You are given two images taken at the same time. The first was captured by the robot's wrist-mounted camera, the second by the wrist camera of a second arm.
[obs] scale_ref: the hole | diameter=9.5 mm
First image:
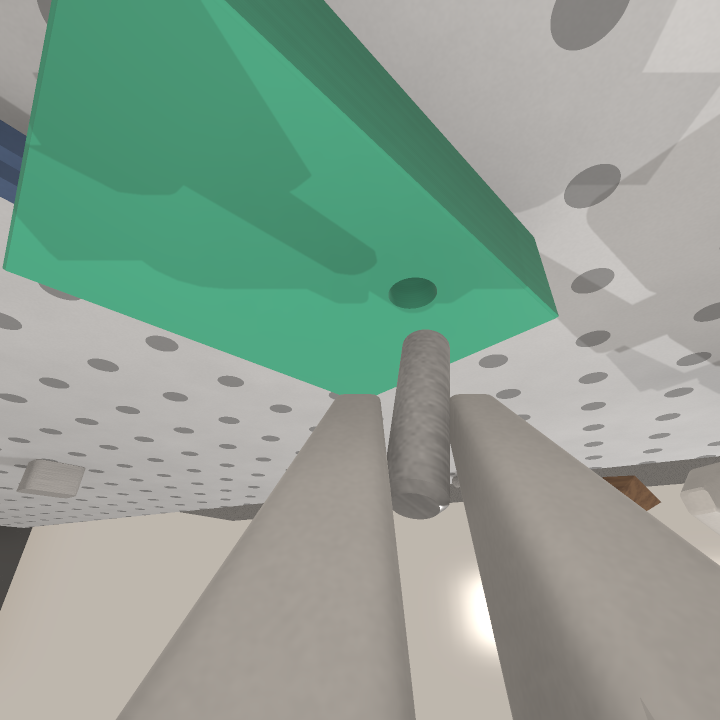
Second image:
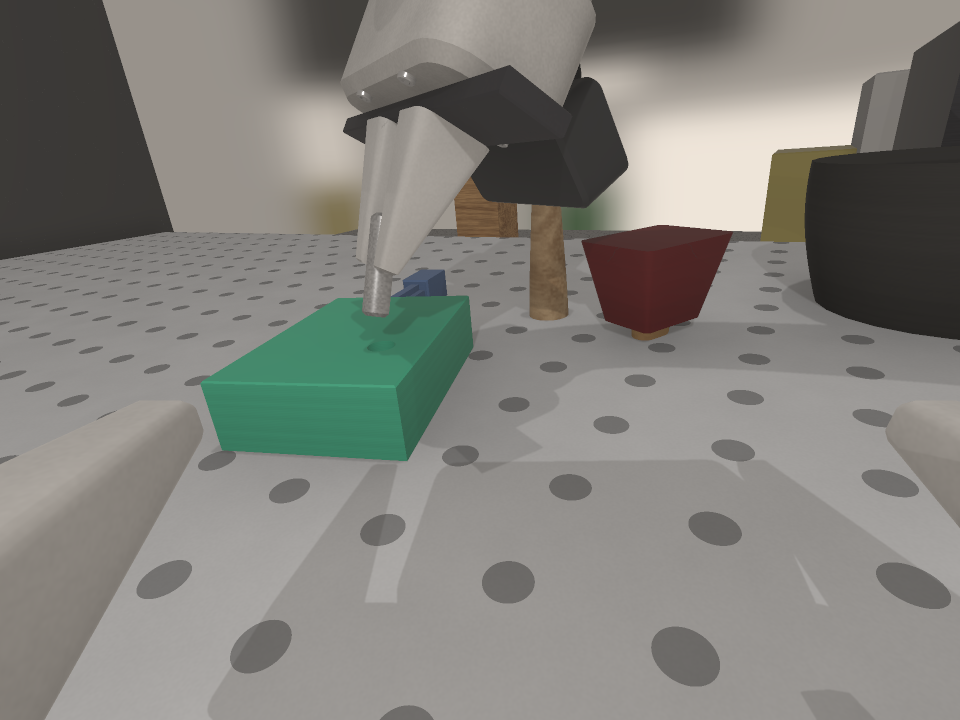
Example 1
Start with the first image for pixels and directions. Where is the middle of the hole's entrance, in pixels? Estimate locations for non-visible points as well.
(412, 293)
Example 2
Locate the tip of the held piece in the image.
(426, 344)
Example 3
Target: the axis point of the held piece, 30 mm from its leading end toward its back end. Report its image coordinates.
(415, 491)
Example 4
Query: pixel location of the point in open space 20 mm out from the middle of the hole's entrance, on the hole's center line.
(420, 385)
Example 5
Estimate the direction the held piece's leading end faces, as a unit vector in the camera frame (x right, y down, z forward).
[0.17, -0.65, 0.74]
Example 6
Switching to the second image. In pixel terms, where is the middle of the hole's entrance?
(381, 346)
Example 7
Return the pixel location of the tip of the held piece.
(375, 316)
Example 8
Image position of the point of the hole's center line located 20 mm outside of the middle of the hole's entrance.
(371, 287)
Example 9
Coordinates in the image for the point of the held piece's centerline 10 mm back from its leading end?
(378, 285)
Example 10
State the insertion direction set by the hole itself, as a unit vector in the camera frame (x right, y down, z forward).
[0.08, 0.92, 0.38]
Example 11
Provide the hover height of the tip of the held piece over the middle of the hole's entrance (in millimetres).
11.0 mm
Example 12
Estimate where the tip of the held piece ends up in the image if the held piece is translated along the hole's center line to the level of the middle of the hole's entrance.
(380, 348)
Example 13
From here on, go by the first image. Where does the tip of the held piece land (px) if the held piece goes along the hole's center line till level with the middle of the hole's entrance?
(421, 297)
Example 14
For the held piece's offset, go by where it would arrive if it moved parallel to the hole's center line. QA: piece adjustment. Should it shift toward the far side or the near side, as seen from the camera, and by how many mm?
Near side, 1.3 mm
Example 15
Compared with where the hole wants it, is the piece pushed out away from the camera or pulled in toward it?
Pushed out
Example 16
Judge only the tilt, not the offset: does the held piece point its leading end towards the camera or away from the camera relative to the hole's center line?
away
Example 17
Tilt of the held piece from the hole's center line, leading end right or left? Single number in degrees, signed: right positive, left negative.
+6
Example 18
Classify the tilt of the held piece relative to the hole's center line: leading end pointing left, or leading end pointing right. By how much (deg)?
right, 6 degrees
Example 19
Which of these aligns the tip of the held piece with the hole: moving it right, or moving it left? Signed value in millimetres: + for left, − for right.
+1.7
